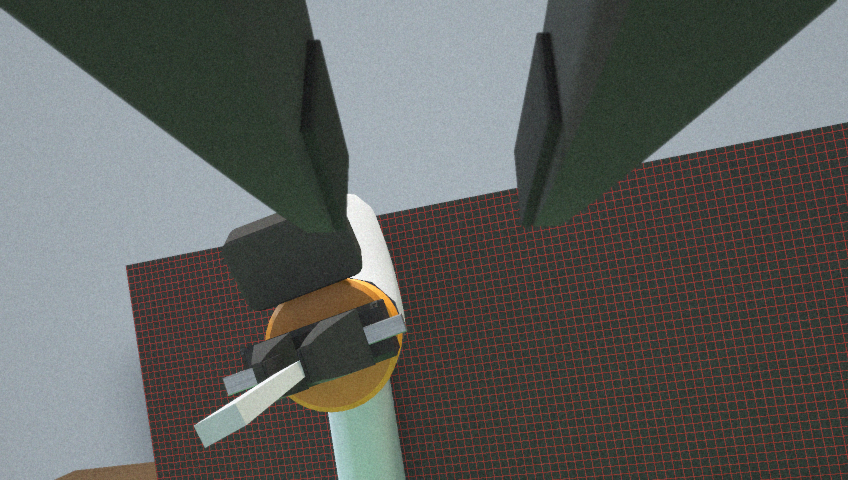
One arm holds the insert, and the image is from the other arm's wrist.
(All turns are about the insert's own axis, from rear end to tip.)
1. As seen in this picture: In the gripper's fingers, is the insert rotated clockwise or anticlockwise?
Anticlockwise

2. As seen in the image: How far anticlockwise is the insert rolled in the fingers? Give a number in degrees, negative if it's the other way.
8.9
